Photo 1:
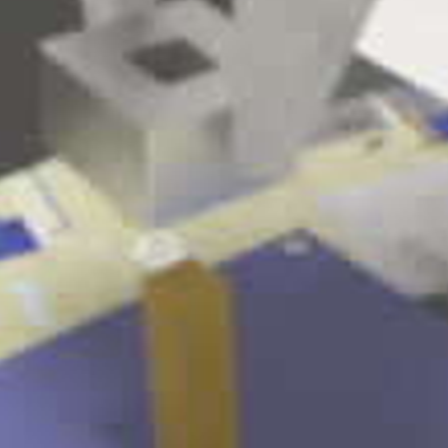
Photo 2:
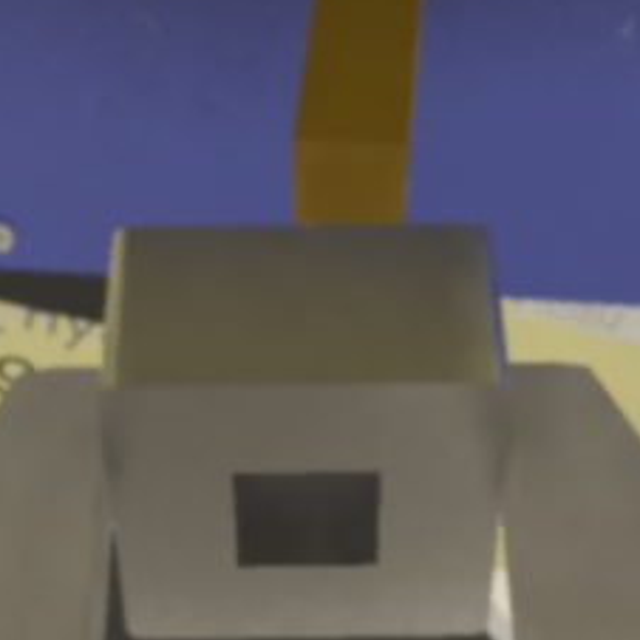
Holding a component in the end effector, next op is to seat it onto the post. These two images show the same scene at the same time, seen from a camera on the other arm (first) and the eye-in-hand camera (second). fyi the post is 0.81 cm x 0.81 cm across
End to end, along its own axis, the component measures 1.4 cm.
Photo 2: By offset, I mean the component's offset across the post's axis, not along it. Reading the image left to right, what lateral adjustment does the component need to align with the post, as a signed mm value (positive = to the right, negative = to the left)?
+1.5 mm
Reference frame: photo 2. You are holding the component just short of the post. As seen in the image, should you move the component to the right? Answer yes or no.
Yes
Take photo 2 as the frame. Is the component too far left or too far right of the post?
left
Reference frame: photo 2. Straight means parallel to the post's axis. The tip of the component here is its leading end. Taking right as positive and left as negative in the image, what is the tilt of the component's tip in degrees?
-6°
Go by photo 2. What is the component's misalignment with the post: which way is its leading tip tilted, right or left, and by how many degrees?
Left, 6 degrees
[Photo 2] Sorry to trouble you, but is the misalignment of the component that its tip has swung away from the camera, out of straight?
Yes
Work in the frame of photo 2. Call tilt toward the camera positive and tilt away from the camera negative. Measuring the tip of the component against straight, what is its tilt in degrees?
-3°
